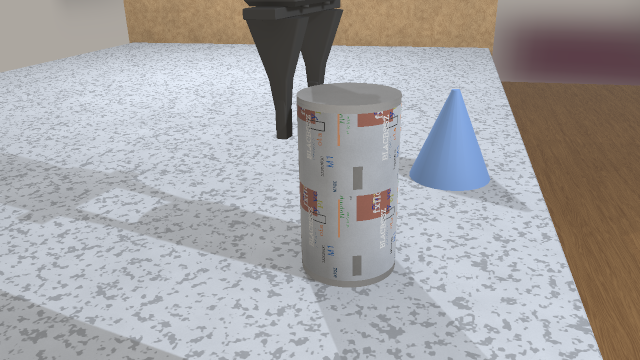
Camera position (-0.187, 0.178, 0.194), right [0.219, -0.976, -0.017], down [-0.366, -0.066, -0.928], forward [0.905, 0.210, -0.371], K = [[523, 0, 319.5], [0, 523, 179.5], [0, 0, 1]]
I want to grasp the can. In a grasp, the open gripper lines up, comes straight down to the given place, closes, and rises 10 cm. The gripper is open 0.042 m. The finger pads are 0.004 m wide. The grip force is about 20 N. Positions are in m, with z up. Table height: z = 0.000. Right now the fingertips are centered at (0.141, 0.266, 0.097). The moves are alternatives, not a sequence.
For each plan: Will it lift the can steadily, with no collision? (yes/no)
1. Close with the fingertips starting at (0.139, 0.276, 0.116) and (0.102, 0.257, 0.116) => no
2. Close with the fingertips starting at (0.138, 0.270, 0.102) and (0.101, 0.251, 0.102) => no
